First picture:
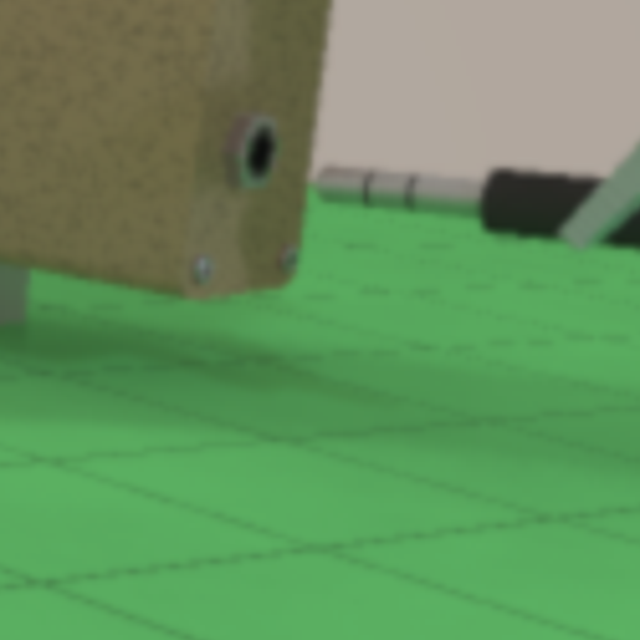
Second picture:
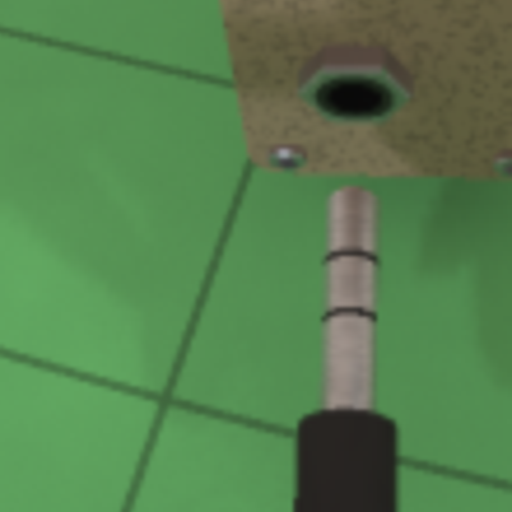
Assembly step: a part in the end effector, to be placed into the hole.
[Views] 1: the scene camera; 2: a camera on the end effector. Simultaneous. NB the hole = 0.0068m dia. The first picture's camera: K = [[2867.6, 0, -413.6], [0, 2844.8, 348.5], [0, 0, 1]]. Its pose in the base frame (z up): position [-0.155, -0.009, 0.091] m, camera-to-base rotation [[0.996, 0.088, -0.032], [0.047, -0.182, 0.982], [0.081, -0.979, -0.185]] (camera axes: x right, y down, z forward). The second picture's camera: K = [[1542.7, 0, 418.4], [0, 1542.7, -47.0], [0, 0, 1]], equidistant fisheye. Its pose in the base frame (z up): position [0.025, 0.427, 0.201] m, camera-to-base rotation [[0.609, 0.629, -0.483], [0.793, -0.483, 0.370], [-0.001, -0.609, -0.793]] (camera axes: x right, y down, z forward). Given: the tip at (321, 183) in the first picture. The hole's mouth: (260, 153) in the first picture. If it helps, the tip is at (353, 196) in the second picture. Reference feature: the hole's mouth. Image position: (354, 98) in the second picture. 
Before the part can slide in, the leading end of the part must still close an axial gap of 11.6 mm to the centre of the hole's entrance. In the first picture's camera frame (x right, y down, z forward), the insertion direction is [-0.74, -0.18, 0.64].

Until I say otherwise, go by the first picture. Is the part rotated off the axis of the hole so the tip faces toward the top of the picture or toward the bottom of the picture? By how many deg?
3 degrees down

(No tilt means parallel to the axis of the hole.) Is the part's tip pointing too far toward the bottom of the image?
Yes

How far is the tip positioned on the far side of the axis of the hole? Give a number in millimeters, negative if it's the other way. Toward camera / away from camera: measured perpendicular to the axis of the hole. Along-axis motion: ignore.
0.7

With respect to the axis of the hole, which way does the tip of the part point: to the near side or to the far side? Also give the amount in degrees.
1 degree to the near side

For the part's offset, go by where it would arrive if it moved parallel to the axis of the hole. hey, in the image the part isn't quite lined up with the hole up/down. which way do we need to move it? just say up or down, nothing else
up

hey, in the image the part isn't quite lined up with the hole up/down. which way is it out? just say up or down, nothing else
down
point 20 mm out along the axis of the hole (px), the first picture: (368, 169)
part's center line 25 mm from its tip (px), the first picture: (463, 197)
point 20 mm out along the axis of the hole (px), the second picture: (345, 245)
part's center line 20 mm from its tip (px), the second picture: (349, 346)
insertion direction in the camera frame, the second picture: [0.03, -0.79, 0.61]
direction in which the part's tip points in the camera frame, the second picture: [0.00, -0.76, 0.65]
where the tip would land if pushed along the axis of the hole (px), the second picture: (358, 113)
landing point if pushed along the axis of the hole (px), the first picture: (259, 173)

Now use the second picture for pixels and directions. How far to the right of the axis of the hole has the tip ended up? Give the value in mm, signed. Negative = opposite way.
0.6
